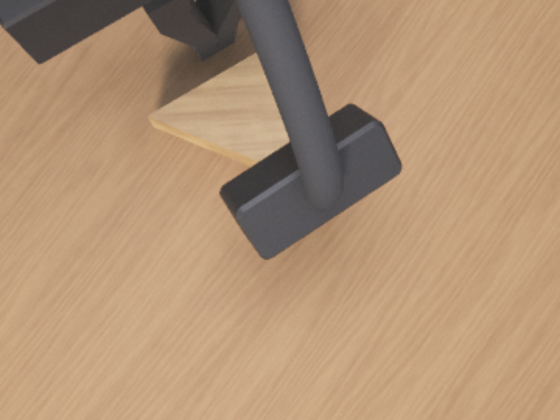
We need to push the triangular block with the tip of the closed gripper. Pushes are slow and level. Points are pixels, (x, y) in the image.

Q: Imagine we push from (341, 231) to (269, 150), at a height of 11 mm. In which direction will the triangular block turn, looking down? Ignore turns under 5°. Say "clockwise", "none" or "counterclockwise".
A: none
